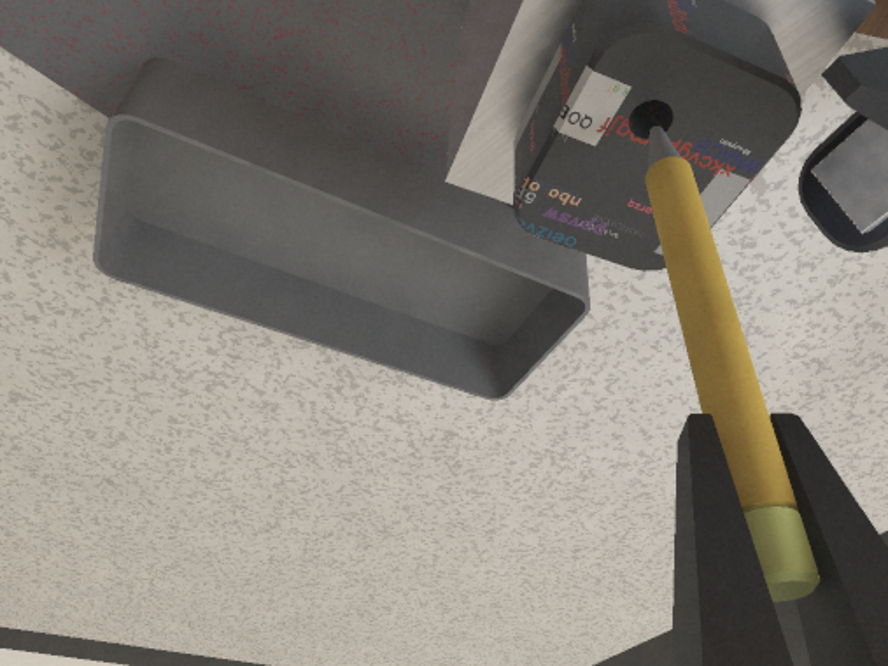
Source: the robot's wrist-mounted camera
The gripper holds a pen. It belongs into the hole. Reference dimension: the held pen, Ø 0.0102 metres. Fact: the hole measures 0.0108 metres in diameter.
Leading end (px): (652, 117)
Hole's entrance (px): (650, 120)
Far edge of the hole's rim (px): (654, 138)
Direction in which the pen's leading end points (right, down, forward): [-0.02, -0.79, 0.61]
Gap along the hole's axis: 1 mm
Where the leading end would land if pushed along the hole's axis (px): (651, 114)
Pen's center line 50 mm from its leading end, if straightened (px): (680, 261)

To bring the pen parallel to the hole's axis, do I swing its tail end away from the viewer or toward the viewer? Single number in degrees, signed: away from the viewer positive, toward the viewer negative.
-1

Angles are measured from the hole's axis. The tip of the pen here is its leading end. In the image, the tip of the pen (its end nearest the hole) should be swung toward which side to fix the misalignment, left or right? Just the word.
right

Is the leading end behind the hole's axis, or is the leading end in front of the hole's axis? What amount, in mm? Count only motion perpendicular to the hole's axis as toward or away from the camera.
In front, 1 mm

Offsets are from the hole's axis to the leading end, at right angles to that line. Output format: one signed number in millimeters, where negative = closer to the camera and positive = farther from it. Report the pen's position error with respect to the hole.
-1
